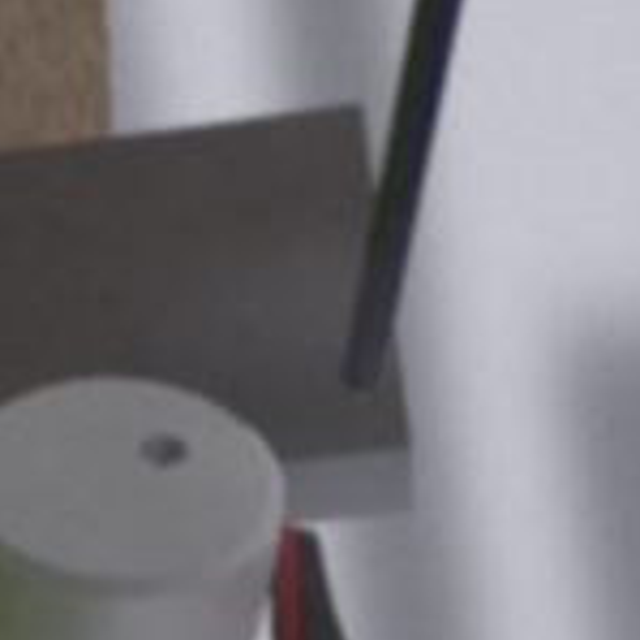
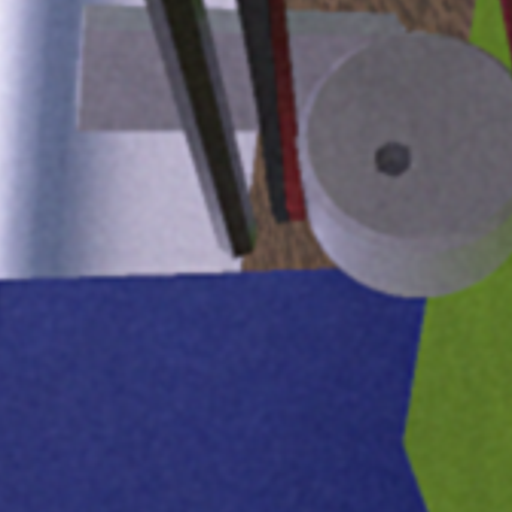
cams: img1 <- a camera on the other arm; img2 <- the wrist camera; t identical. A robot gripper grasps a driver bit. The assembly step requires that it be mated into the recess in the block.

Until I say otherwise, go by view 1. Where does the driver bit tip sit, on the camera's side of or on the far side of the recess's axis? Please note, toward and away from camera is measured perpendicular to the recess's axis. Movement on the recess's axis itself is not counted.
far side
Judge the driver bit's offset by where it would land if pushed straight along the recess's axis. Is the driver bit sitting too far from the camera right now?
Yes
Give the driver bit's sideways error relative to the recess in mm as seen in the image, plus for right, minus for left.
+18.0 mm
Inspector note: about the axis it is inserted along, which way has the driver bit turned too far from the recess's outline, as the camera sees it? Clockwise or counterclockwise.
clockwise
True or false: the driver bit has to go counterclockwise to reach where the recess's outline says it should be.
True.
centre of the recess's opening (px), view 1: [163, 449]
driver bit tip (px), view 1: [361, 384]
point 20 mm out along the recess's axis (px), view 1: [184, 265]
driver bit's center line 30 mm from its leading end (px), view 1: [417, 106]
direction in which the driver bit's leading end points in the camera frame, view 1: [-0.13, 0.86, 0.49]
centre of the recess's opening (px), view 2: [393, 158]
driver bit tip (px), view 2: [238, 240]
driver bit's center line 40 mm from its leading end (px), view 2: [192, 66]
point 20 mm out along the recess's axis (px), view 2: [390, 79]
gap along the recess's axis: 3.4 mm
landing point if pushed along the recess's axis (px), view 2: [241, 252]
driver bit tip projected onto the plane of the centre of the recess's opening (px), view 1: [355, 411]
